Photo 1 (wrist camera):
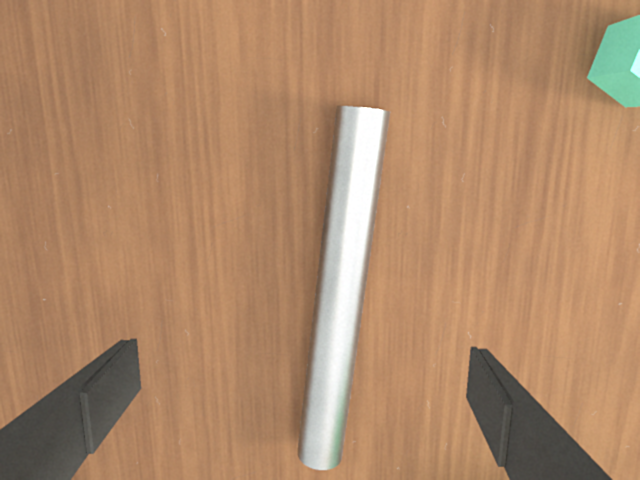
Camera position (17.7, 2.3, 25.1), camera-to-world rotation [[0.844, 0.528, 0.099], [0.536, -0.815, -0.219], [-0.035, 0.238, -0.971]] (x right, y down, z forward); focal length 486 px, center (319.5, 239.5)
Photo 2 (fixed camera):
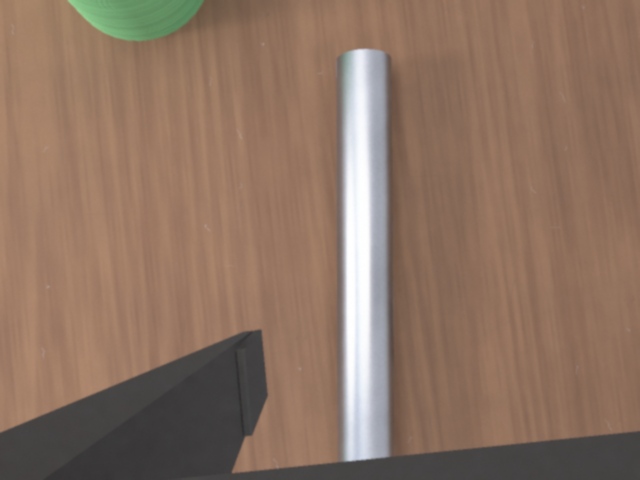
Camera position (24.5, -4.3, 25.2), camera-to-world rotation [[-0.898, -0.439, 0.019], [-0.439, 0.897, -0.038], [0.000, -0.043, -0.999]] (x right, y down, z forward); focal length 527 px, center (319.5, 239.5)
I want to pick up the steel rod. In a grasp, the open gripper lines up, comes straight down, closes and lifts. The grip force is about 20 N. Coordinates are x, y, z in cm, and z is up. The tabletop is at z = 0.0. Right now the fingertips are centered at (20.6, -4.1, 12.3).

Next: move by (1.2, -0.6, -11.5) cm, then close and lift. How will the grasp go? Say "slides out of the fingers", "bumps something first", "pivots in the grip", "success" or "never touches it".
success

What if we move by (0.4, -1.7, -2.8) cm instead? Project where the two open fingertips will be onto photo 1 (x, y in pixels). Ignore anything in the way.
(159, 367) and (427, 374)

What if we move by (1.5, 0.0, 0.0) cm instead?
(185, 389) and (510, 398)

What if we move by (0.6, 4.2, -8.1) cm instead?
(269, 207) and (490, 211)
